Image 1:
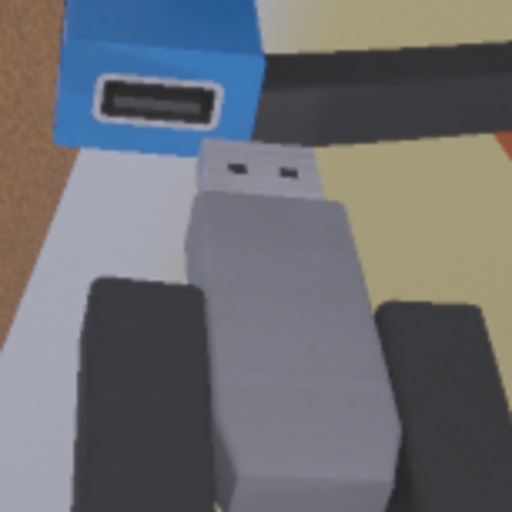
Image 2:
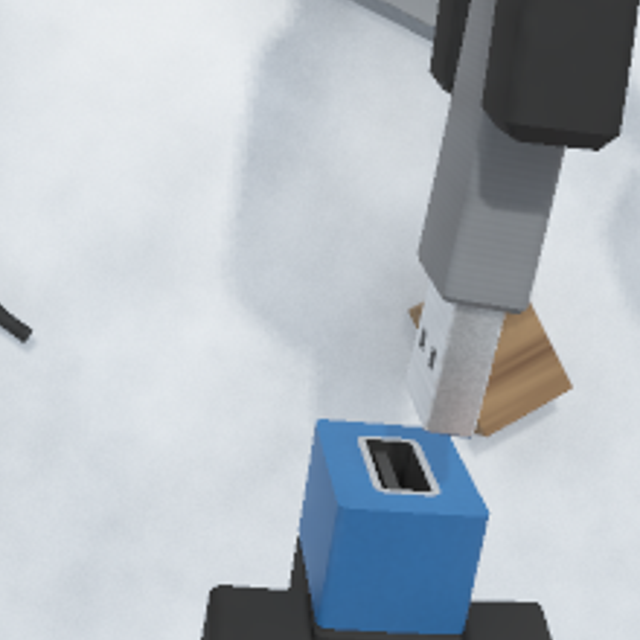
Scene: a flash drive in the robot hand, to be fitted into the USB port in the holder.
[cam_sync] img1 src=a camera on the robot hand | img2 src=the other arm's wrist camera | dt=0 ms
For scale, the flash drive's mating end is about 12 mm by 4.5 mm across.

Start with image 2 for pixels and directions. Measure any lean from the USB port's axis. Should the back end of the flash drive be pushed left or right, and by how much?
Left, 4°

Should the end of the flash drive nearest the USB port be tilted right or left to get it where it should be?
right

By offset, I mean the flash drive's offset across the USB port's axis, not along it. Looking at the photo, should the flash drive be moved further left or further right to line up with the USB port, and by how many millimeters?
Further left, 2.8 mm

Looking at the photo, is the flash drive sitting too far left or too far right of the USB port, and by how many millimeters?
Too far right, 2.8 mm

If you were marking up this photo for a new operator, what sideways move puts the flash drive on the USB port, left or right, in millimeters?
Left, 2.8 mm

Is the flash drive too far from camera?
No
